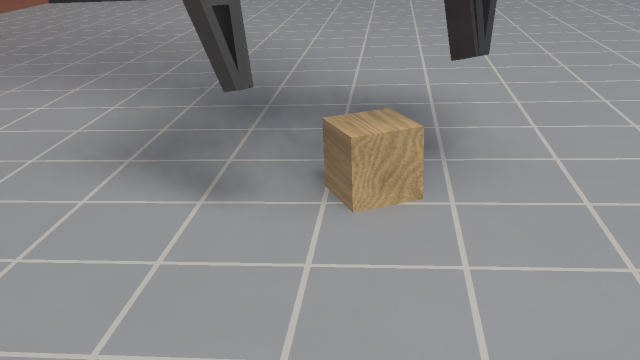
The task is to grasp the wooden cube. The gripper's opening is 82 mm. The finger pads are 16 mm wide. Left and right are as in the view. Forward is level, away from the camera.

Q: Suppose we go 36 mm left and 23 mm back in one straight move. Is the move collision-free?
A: Yes.
